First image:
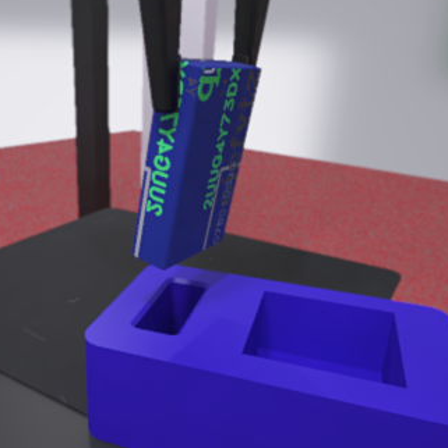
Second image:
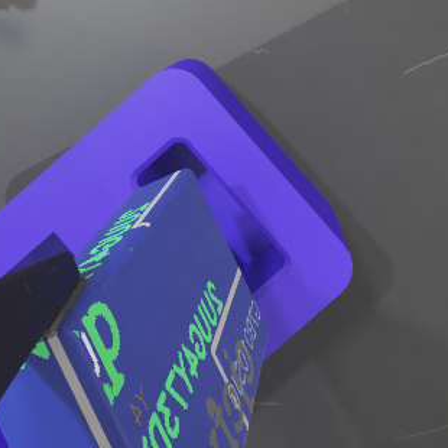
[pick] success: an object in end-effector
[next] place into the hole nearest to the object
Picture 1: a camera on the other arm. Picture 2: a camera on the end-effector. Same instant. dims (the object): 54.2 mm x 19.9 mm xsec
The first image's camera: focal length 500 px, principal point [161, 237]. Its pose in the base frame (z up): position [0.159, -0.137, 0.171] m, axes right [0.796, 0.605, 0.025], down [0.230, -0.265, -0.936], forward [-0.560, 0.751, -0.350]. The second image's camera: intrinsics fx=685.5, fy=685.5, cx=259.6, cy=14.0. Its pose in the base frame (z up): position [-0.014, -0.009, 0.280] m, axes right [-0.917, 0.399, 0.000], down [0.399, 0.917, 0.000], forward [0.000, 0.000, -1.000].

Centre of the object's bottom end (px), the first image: [179, 246]
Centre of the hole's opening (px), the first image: [173, 303]
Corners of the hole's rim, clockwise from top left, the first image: [170, 278], [207, 284], [176, 334], [132, 325]
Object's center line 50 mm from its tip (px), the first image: [199, 147]
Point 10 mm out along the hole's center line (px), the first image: [173, 285]
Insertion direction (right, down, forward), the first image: [-0.02, 0.94, 0.35]
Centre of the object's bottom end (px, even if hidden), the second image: [200, 262]
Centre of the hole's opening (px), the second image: [210, 222]
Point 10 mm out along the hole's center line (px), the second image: [208, 232]
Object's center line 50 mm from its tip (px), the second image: [152, 364]
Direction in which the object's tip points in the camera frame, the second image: [0.12, -0.08, 0.99]
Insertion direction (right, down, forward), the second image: [0.00, 0.00, 1.00]
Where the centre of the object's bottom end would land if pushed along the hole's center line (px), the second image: [208, 229]
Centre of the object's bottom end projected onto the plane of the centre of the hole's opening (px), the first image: [177, 302]
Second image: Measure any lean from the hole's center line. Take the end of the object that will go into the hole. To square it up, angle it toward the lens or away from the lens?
Away from the lens
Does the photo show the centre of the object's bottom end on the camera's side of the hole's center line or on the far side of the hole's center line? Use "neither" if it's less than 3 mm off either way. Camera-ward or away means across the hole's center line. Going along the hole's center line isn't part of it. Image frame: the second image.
neither
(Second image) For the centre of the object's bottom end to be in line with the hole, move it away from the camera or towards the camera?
Towards
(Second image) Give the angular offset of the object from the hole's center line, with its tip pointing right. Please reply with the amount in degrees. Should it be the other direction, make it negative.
6
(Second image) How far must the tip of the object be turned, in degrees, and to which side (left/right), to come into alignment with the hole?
6 degrees, left
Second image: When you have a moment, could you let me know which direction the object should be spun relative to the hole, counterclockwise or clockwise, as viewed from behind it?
Counterclockwise
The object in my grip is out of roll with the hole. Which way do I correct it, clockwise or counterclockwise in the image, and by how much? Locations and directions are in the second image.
Counterclockwise, by 16°.
